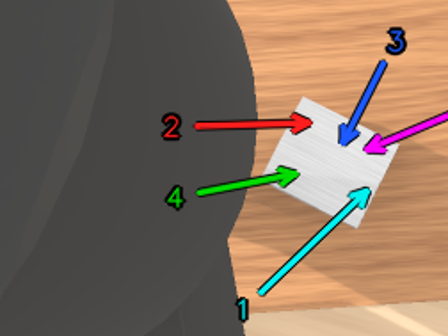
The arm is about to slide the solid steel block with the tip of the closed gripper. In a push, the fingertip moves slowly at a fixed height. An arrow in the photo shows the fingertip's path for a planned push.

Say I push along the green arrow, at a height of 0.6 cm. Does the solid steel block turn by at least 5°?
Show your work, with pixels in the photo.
The push goes from (199, 192) to (294, 174).
In the photo, it goes mostly right.
The center of mass is at (330, 165).
The push's line passes through the center of mass.
Pushing right, through the center of mass, slides it with almost no turn.
Answer: No
